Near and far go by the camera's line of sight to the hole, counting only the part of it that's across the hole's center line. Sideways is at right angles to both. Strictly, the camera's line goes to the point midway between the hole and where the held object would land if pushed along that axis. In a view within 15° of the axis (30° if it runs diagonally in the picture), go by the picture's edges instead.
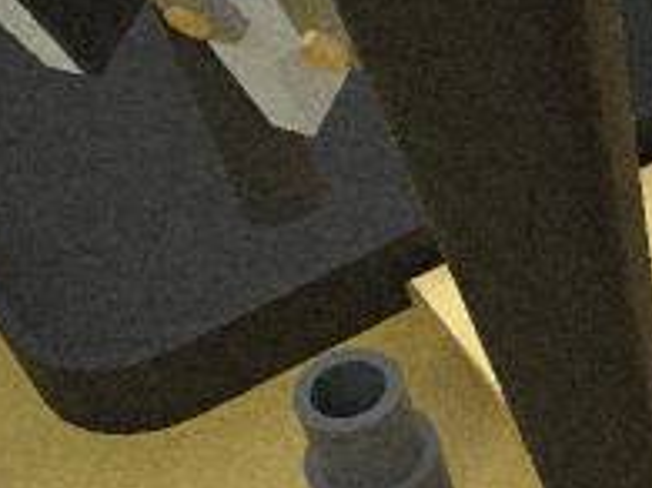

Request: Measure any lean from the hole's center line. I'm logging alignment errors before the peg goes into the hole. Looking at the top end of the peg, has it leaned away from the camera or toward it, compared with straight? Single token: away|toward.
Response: away
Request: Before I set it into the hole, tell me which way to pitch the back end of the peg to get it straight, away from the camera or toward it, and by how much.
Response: Toward the camera by 5°
